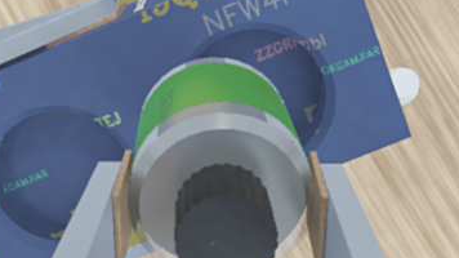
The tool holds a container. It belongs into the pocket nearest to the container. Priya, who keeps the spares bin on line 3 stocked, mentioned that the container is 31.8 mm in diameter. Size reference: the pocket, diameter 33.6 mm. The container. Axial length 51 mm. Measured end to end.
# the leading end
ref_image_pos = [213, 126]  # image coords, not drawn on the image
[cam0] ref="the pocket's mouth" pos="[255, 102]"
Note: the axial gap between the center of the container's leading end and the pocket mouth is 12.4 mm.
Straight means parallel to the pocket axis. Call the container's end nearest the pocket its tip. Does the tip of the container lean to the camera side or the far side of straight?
It leans to the camera side, by 2°.

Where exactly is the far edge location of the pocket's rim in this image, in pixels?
[268, 168]

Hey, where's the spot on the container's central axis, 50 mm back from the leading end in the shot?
[226, 239]

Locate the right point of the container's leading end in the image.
[276, 113]

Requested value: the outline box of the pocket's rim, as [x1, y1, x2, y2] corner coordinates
[183, 30, 327, 169]

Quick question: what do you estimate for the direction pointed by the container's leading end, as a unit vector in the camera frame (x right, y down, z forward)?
[-0.05, -0.34, 0.94]

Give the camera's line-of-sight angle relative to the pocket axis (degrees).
17 deg

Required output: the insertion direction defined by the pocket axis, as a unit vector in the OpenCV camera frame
[-0.05, -0.31, 0.95]

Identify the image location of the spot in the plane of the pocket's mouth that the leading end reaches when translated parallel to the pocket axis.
[212, 109]

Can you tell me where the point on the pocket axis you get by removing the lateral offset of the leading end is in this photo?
[260, 118]

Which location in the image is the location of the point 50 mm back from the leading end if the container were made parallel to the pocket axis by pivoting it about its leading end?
[223, 229]

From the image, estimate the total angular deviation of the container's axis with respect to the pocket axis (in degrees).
2 deg
